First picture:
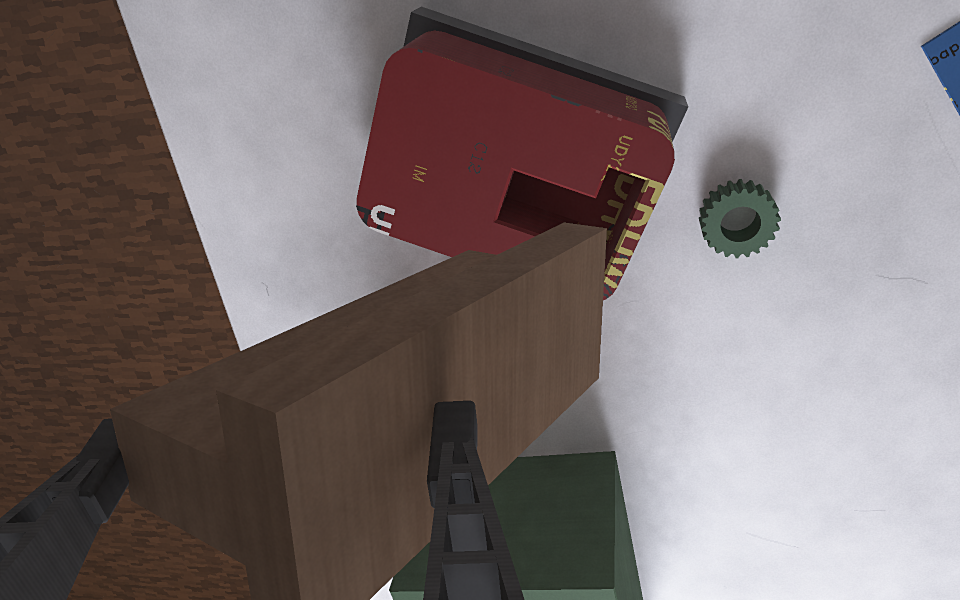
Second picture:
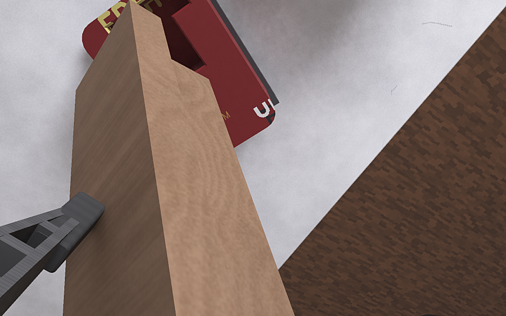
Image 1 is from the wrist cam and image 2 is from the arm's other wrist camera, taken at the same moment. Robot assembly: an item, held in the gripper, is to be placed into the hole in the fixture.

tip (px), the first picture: [532, 292]
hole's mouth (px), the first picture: [562, 216]
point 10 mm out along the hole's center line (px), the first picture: [560, 228]
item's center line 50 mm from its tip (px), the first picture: [418, 361]
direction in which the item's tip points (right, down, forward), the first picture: [0.54, -0.30, 0.78]
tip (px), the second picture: [153, 73]
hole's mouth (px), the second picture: [165, 40]
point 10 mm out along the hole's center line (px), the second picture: [163, 43]
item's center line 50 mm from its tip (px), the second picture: [170, 167]
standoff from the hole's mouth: 58 mm
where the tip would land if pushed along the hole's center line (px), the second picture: [171, 49]
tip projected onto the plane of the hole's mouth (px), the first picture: [550, 210]
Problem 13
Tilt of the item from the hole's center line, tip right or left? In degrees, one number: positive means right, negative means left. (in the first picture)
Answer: +23.9
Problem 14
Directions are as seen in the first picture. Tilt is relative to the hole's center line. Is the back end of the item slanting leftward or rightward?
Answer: It slants leftward.
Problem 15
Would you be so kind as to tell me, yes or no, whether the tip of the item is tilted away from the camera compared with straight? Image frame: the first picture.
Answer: Yes
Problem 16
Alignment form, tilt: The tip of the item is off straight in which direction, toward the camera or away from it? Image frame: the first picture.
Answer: The tip is off straight by 5.0° away from the camera.
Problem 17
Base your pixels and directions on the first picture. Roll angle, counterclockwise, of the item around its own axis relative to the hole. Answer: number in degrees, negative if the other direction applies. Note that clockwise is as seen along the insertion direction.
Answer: +20.5
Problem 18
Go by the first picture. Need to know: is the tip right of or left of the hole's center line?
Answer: left
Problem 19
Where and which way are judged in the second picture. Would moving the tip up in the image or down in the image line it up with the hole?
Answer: up
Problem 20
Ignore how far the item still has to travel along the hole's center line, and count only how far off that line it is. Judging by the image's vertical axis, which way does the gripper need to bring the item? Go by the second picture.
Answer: Up
